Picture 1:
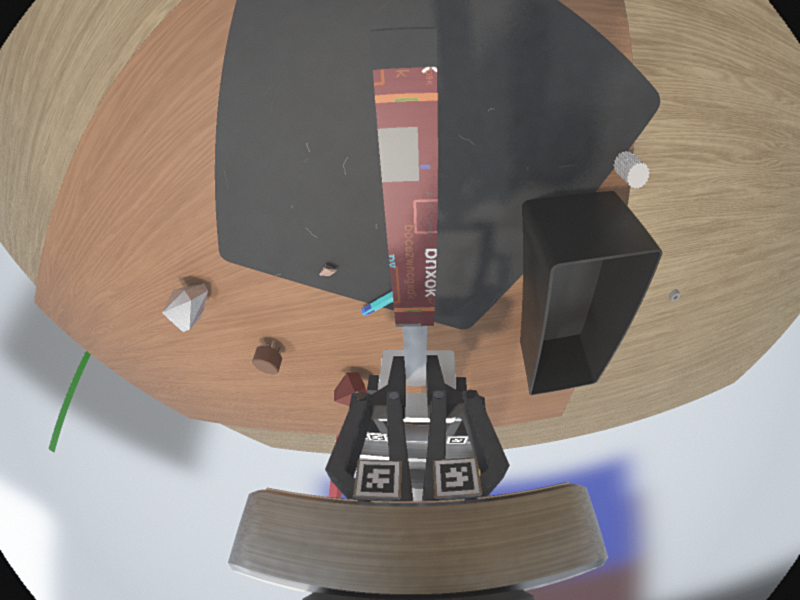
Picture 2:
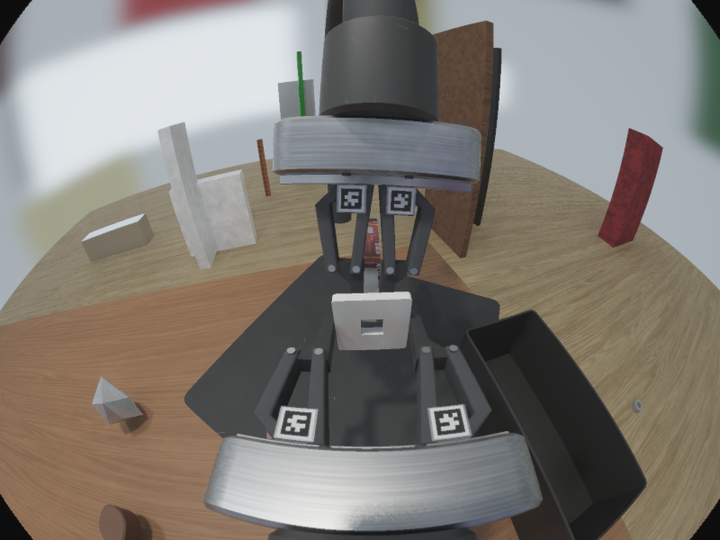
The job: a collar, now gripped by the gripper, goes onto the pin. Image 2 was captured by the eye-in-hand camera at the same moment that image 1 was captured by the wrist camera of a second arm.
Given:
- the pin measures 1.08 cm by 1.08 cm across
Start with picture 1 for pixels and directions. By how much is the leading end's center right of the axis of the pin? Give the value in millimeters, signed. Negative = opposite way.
0.6

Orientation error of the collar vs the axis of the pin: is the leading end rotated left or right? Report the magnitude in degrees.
2° left

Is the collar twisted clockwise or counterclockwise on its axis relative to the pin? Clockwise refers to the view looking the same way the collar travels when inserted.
counterclockwise

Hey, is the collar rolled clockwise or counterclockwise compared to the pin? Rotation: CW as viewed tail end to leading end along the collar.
counterclockwise

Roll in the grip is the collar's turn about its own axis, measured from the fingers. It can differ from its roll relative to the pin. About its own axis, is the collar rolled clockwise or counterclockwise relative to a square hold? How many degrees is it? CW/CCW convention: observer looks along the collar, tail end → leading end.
0°

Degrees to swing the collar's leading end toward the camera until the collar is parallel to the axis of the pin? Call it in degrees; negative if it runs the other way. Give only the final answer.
-5

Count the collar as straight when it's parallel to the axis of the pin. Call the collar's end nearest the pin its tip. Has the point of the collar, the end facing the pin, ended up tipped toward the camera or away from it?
Toward the camera

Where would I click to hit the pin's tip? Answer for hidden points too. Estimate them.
(415, 379)

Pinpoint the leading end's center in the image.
(416, 382)

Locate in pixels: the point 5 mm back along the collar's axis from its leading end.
(417, 385)

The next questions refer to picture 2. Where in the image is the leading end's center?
(371, 320)

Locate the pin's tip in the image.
(370, 317)

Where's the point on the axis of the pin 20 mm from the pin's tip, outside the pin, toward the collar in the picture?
(371, 340)

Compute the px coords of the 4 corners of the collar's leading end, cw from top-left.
(332, 293), (410, 291), (404, 341), (339, 343)

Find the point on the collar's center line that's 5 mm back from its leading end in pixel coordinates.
(372, 325)

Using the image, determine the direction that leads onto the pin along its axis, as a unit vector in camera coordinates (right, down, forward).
[0.02, -0.51, 0.86]

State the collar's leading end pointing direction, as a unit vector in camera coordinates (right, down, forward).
[0.00, -0.58, 0.82]

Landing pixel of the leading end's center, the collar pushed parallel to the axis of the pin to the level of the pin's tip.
(371, 317)

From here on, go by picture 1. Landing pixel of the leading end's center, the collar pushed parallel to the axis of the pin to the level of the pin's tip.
(416, 380)
